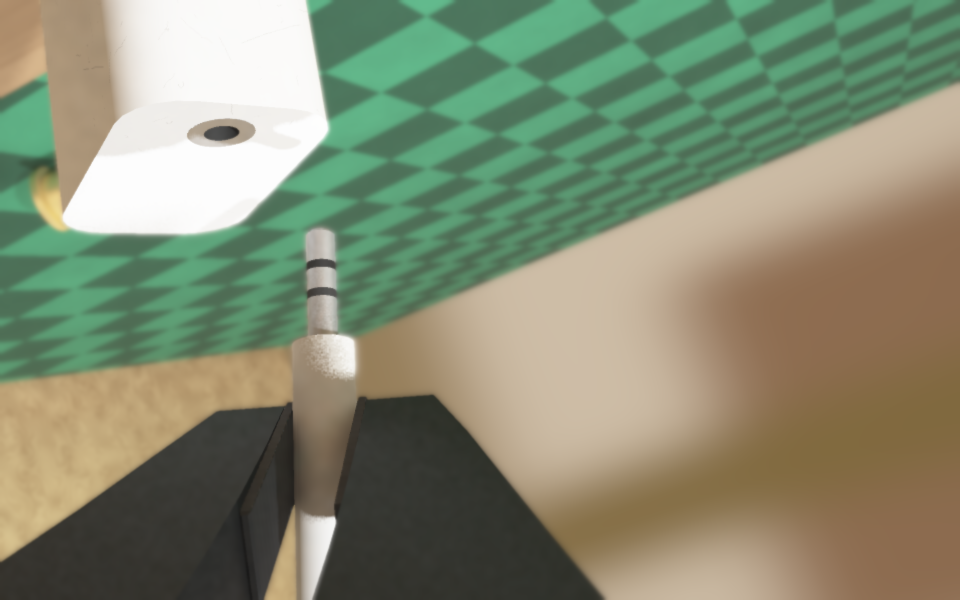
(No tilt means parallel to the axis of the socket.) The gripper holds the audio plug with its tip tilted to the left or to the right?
The tip is tilted to the right.

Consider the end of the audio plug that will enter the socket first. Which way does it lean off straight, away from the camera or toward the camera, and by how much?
Away from the camera, 5°

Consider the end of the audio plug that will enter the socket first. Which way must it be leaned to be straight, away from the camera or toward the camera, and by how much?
Toward the camera, 5°

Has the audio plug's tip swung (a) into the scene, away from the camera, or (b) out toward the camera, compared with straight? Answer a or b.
a

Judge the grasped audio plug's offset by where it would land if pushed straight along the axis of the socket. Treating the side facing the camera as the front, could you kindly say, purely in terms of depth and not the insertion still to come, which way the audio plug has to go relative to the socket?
Toward the front

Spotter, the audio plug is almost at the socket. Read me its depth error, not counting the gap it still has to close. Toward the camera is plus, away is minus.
-8.4 mm

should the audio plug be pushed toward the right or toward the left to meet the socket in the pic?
toward the left

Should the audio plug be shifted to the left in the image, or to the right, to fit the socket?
It should be shifted to the left.
